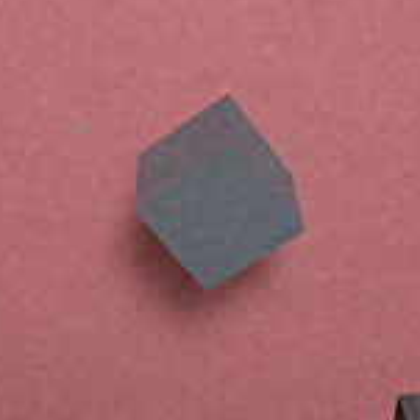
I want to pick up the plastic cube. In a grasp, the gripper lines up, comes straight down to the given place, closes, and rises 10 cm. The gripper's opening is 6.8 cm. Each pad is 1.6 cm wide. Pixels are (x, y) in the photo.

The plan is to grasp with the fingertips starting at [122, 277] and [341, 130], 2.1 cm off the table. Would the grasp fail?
No.
